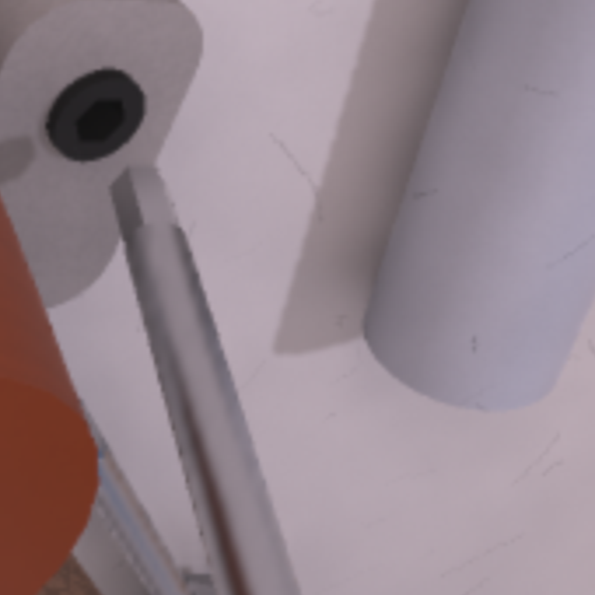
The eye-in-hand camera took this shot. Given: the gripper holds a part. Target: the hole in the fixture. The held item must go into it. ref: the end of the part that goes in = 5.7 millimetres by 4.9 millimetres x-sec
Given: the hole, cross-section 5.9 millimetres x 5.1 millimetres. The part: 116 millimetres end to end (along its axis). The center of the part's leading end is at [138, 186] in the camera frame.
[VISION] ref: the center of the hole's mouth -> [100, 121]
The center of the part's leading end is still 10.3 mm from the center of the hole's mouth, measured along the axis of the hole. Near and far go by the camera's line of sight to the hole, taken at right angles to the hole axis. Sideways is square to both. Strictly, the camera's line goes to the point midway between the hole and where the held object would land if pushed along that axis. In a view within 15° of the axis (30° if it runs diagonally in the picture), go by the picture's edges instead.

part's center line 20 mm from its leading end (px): [176, 314]
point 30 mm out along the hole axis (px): [261, 316]
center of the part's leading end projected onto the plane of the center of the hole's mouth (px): [87, 124]
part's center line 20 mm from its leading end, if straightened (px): [249, 322]
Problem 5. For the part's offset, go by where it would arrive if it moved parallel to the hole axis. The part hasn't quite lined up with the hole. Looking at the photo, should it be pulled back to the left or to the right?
It should be pulled back to the right.
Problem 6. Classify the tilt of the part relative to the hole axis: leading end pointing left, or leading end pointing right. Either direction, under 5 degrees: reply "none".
right
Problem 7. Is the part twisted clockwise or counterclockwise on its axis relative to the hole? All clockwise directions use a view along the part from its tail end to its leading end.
counterclockwise
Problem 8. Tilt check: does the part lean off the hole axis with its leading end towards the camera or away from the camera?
away
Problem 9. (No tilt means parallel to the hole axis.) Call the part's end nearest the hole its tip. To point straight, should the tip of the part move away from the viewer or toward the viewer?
toward
